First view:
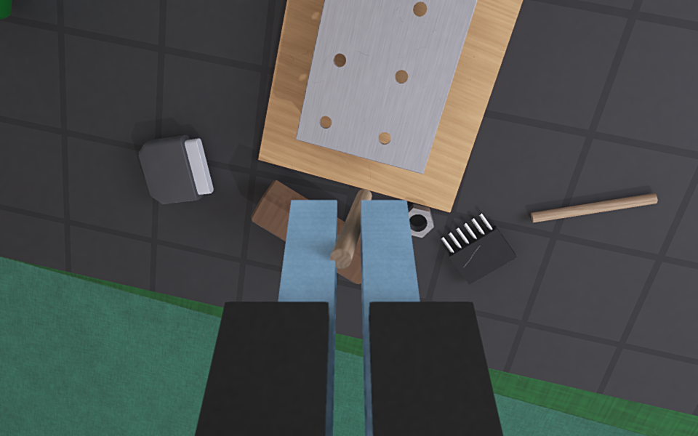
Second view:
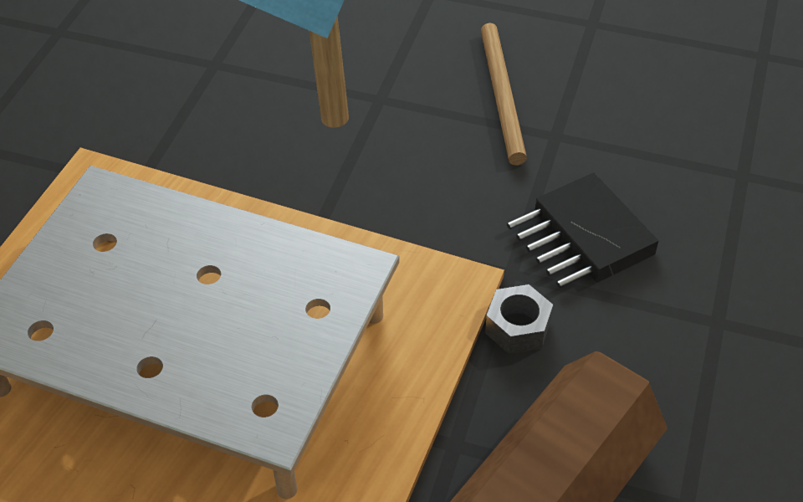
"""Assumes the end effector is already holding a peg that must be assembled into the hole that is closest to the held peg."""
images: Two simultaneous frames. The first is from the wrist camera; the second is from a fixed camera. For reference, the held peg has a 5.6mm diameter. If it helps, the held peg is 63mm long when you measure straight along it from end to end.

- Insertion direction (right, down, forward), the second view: [0.00, 0.65, 0.76]
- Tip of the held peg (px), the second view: [335, 118]
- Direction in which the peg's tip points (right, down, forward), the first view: [0.13, -0.30, 0.94]
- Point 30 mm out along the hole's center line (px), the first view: [380, 151]
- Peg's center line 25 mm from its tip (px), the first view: [356, 215]
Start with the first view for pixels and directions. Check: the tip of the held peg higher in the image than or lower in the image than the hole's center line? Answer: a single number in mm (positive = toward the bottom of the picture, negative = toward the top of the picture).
+8.6
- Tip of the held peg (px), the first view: [364, 195]
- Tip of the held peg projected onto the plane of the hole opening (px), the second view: [349, 321]
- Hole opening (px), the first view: [384, 138]
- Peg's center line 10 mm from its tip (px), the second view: [330, 80]
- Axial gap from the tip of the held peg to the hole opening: 69.2 mm
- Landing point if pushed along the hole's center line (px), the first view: [378, 154]
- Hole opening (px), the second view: [317, 308]
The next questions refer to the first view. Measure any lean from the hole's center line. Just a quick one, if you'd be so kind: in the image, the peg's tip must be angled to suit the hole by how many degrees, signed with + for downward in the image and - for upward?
-2.3°
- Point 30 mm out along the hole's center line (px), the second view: [309, 230]
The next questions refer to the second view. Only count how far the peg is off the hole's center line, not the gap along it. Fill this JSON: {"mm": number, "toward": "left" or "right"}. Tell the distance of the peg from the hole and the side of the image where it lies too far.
{"mm": 7.6, "toward": "right"}
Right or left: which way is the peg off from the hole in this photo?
It's off to the right.
